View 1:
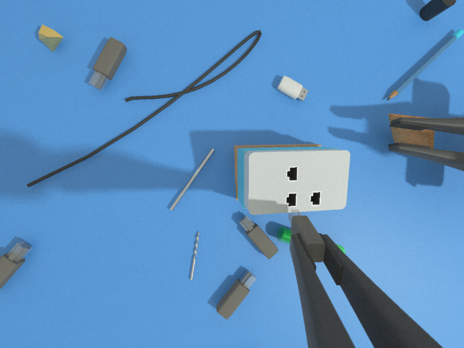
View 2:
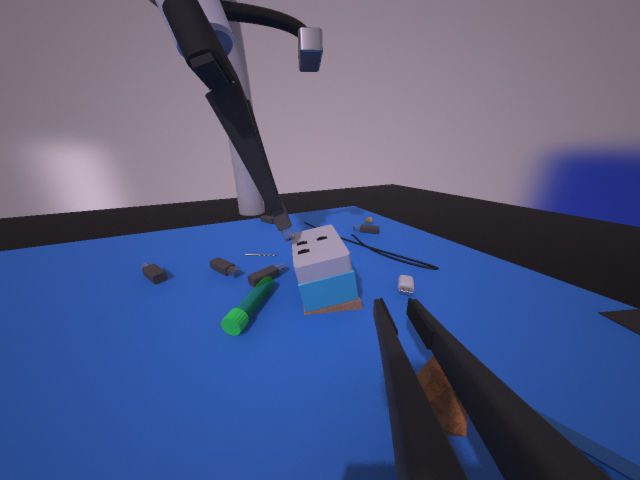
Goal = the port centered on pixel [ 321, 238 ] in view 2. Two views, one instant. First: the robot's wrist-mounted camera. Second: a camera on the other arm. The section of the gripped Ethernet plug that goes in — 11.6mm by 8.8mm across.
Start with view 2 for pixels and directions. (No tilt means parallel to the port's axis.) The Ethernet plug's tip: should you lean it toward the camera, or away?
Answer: away
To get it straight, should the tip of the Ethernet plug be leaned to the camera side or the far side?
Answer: Lean it 9° to the far side.
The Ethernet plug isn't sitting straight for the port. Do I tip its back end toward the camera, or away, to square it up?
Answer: Toward
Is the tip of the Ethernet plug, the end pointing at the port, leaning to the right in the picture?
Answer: Yes
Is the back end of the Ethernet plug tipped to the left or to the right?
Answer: left
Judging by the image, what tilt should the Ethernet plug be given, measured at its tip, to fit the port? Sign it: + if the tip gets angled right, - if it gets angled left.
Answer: -8°
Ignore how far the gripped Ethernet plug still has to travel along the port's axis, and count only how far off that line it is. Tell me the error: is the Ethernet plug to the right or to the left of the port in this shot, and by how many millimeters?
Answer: To the left, 36.5 millimeters
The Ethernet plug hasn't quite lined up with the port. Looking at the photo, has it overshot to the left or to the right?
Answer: It has overshot to the left.
